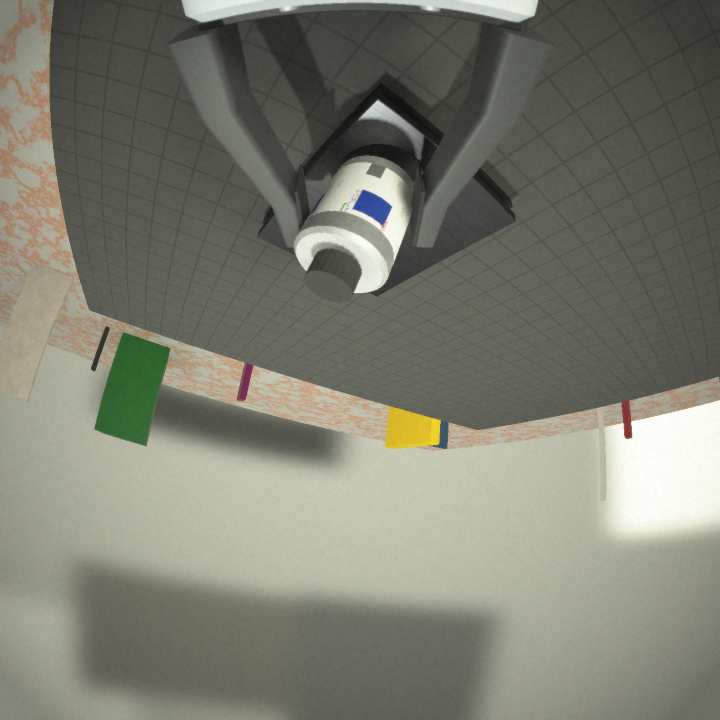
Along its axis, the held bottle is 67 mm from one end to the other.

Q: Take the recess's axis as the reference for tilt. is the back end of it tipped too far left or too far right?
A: left
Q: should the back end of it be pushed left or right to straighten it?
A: right
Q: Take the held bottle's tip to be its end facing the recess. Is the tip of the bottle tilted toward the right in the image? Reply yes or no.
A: yes
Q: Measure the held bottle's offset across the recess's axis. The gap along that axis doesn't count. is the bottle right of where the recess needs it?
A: no
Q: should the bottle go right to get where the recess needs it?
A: yes
